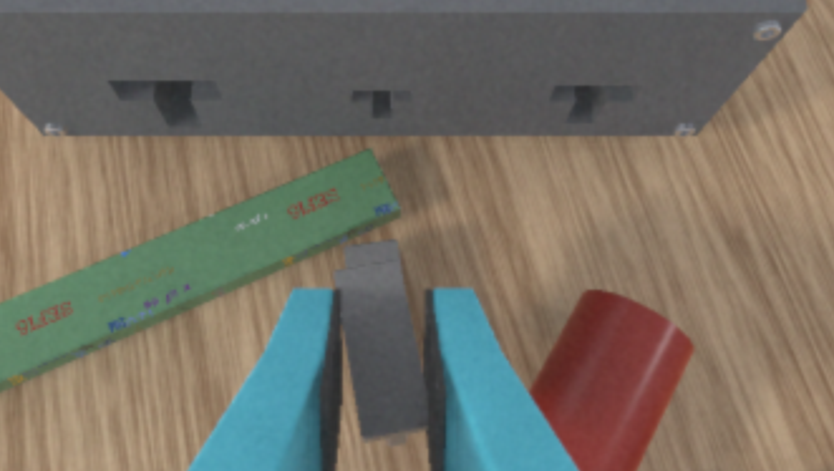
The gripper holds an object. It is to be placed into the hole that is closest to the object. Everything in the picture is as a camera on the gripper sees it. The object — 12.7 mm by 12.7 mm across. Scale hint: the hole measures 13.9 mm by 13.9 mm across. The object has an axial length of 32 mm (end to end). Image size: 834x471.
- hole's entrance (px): (381, 105)
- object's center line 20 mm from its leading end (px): (385, 375)
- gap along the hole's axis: 43.7 mm
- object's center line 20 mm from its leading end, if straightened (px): (365, 379)
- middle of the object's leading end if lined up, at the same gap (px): (381, 290)
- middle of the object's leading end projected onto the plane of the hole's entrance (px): (368, 81)
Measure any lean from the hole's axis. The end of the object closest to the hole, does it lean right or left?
It leans left.
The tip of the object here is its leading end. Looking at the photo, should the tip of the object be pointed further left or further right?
It should be pointed further right.
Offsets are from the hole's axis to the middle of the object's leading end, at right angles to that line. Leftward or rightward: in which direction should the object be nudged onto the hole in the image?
Rightward
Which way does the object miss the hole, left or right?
left
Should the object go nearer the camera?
No
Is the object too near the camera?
Yes
